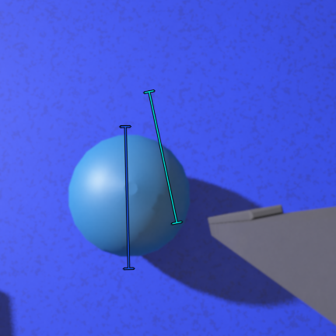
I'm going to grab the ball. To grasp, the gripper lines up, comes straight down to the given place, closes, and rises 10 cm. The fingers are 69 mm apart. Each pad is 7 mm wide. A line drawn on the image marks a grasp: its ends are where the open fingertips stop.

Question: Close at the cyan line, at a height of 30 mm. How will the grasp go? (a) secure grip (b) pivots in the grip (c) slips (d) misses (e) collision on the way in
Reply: e
